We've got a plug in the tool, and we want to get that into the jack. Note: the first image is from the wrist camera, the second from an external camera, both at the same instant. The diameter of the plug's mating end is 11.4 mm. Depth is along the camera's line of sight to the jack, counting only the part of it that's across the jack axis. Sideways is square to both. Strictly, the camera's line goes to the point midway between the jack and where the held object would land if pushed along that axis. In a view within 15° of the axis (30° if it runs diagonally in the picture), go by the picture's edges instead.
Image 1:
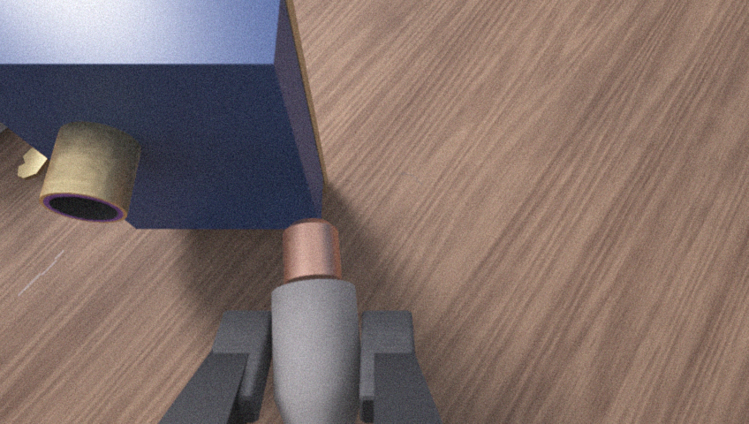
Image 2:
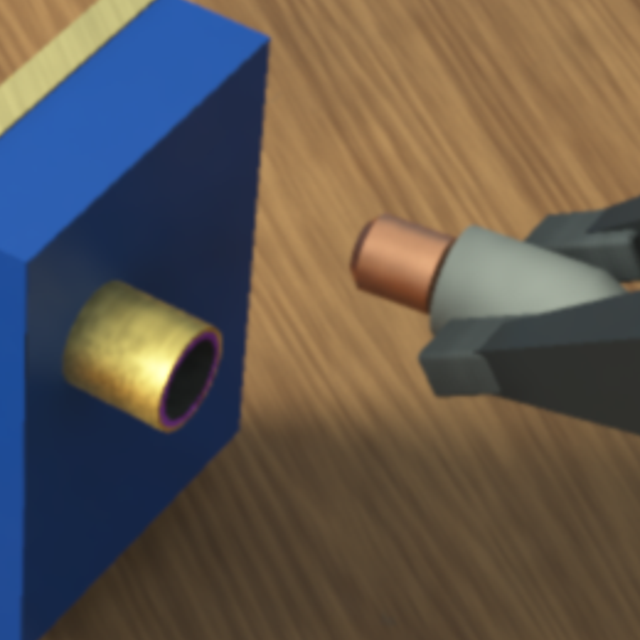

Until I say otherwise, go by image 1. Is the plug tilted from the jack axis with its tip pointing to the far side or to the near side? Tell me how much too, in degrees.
Far side, 3°

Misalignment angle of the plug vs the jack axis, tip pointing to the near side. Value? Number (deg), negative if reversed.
-3
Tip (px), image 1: (310, 225)
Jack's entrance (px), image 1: (84, 208)
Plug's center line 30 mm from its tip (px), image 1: (318, 376)
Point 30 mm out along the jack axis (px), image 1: (44, 370)
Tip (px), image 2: (362, 247)
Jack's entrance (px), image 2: (189, 379)
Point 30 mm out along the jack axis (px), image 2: (387, 478)
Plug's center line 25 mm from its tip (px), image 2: (528, 307)
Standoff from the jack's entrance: 0.6 mm
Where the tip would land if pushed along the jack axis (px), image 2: (358, 246)
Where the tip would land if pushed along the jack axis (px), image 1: (310, 223)
